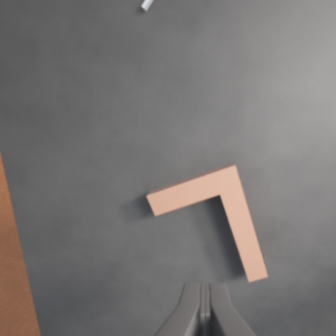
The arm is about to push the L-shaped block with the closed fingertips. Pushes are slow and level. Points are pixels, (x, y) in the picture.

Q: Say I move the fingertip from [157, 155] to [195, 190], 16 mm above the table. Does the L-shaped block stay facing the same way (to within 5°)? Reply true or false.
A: true
